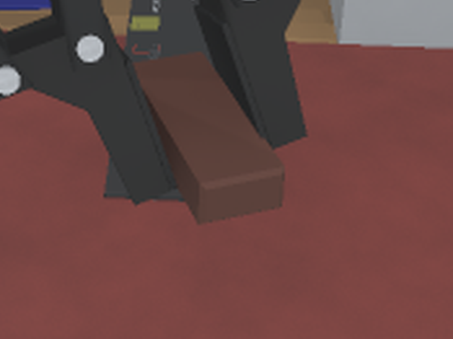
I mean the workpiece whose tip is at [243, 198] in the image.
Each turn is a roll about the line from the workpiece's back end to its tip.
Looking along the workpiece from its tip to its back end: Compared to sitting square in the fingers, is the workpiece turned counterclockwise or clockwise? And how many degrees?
15° clockwise

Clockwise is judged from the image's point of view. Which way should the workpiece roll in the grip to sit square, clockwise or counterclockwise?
counterclockwise
